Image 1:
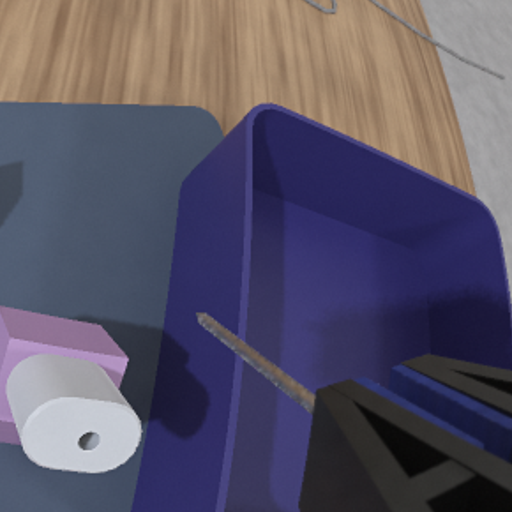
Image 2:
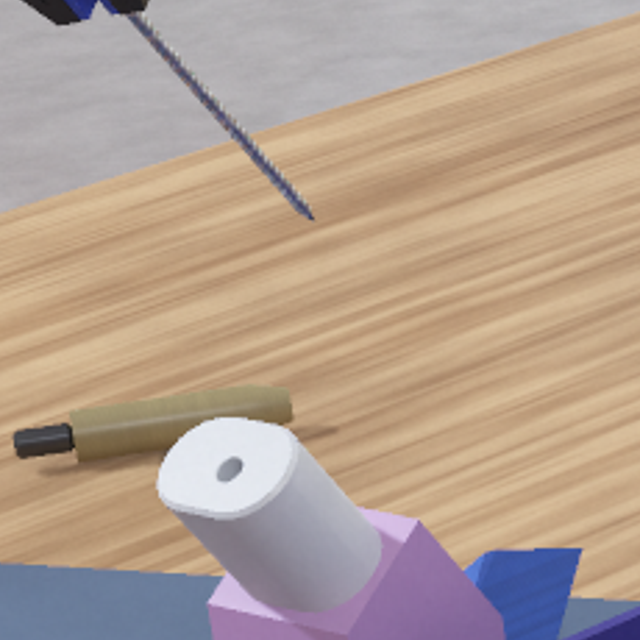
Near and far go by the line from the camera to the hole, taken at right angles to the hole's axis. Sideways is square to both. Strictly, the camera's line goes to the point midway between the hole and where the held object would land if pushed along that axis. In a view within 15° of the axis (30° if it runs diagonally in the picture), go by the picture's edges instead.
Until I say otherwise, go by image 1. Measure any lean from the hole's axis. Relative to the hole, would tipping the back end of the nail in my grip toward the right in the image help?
Yes
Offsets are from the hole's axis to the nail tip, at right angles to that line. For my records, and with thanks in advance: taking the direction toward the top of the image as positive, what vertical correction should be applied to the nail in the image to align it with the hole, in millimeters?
-29.9 mm
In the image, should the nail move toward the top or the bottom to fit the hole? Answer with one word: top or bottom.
bottom
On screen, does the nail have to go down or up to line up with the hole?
Down
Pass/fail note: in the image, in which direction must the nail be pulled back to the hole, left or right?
Left
